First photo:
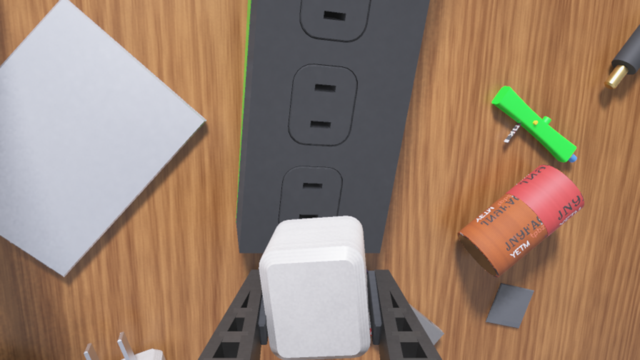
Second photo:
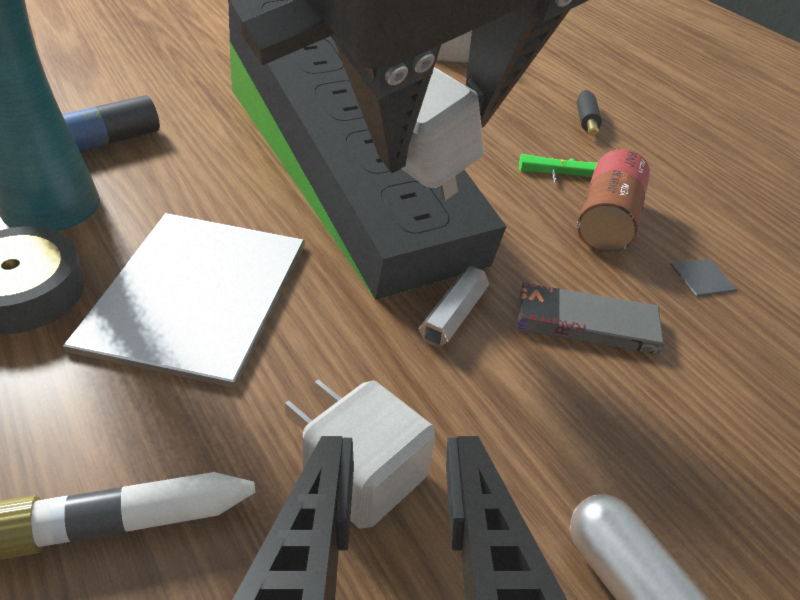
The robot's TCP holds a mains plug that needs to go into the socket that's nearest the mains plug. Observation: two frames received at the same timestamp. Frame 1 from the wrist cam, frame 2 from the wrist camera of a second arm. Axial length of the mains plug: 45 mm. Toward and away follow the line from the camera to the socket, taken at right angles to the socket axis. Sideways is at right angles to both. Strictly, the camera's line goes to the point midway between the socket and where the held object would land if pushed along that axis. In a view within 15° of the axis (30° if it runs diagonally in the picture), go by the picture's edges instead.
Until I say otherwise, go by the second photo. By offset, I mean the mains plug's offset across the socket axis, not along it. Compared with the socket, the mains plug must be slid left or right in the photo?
Left

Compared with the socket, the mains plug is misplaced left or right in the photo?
Right

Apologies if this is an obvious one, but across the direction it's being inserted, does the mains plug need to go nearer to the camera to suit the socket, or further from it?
further

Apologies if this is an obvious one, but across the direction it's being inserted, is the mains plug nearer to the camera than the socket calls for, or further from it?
nearer

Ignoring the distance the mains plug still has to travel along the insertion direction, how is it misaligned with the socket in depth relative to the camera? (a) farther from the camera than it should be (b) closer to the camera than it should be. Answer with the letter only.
b

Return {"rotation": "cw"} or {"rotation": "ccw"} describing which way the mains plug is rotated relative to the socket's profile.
{"rotation": "ccw"}

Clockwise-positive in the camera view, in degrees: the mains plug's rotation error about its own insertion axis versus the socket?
-12°

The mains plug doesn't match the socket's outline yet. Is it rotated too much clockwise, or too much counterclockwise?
It's rotated too much counterclockwise.

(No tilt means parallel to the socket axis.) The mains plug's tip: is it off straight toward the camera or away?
Away, by 5°.

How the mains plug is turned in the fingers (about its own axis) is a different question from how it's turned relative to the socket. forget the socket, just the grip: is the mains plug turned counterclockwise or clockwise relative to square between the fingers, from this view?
counterclockwise

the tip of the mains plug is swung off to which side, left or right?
right
